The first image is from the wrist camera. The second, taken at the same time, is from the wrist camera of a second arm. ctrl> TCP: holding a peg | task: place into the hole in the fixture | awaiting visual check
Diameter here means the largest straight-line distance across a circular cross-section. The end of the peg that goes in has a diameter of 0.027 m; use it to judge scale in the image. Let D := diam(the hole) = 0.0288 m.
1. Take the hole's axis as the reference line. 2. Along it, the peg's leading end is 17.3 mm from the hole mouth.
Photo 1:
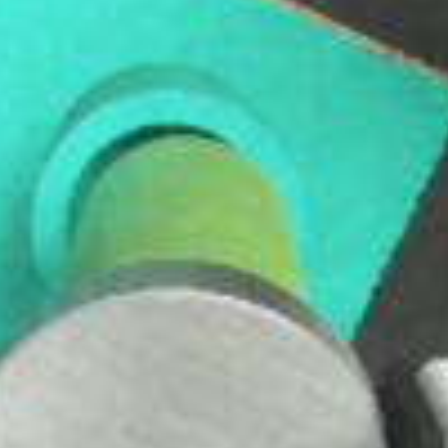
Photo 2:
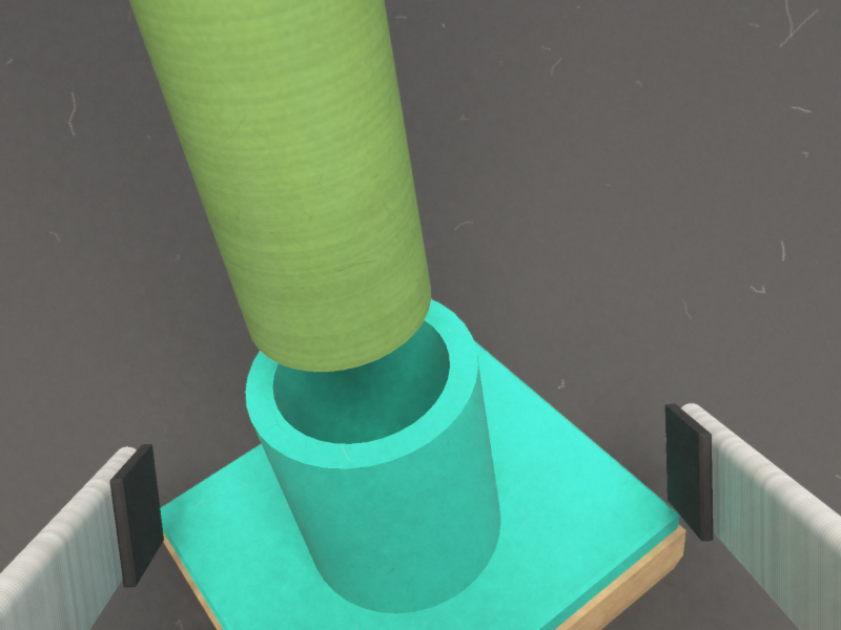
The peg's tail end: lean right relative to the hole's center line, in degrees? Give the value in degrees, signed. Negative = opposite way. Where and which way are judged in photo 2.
1
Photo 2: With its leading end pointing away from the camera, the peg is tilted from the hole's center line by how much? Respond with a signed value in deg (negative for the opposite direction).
-2
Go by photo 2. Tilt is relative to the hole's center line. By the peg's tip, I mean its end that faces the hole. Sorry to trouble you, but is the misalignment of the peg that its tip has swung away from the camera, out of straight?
No
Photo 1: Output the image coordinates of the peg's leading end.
(184,239)
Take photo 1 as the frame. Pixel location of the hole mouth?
(168,226)
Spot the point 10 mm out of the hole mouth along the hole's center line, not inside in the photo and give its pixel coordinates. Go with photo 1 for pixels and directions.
(169,238)
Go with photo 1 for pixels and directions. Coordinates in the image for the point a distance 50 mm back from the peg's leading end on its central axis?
(180,320)
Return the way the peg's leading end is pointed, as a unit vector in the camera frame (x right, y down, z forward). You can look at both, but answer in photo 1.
[0.01, -0.12, 0.99]
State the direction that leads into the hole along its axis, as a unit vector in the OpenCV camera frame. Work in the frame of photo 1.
[-0.03, -0.12, 0.99]
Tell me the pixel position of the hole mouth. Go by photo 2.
(360,371)
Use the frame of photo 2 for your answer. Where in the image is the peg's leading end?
(339,303)
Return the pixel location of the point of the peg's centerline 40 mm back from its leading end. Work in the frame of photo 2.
(273,49)
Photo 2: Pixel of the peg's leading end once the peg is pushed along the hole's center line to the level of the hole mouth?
(361,380)
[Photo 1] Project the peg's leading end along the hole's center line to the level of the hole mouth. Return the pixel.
(180,217)
